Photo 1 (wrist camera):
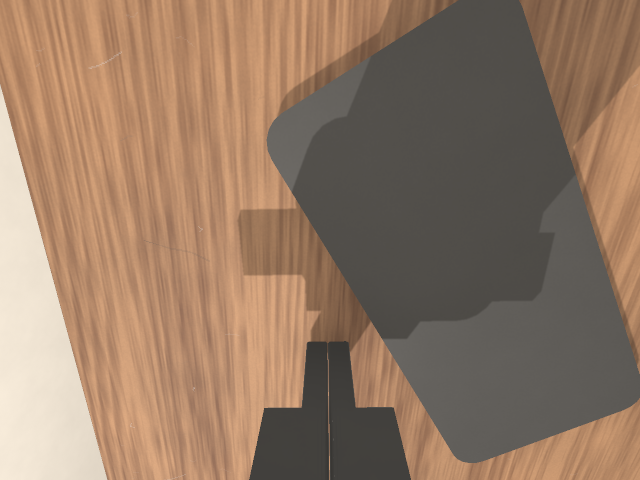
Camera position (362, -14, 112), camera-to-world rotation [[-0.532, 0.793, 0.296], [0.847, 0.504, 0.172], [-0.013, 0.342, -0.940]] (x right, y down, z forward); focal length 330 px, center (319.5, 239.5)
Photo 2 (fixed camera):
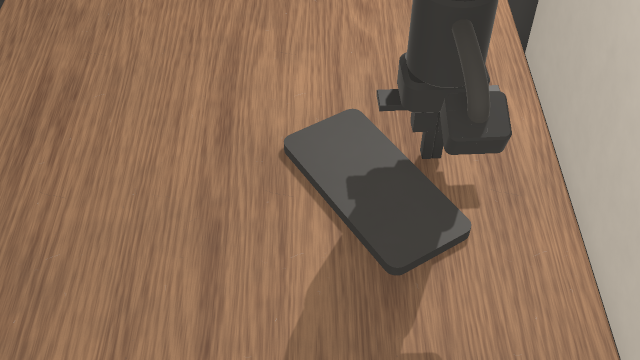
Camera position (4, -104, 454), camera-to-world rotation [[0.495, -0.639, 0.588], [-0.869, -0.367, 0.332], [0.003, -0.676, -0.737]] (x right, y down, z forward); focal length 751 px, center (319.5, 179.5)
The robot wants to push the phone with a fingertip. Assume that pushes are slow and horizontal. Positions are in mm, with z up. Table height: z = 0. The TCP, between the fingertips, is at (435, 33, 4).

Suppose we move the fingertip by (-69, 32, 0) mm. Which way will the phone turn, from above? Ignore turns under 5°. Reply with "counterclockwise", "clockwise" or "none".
none

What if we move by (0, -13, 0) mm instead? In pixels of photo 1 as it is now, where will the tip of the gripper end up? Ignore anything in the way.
(300, 338)

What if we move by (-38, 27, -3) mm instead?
(439, 311)
